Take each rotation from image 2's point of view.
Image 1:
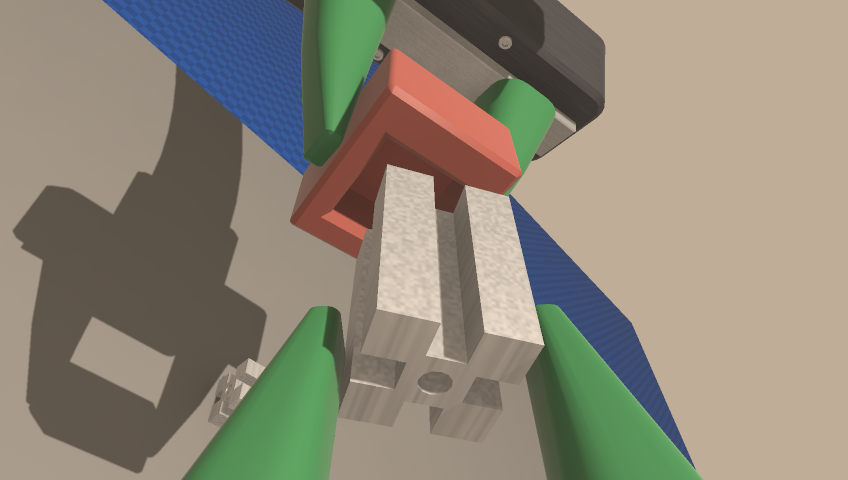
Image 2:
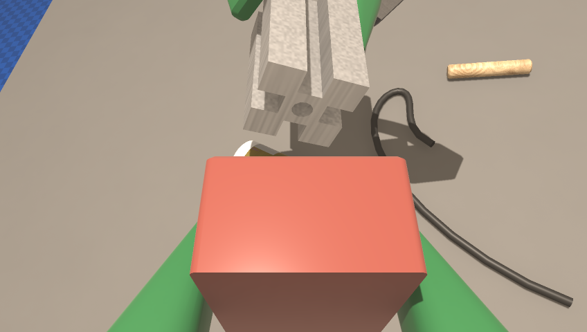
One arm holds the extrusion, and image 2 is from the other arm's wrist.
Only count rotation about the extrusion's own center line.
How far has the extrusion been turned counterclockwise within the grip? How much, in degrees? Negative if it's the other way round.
18
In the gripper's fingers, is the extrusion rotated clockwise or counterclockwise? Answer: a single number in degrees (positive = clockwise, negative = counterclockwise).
-18
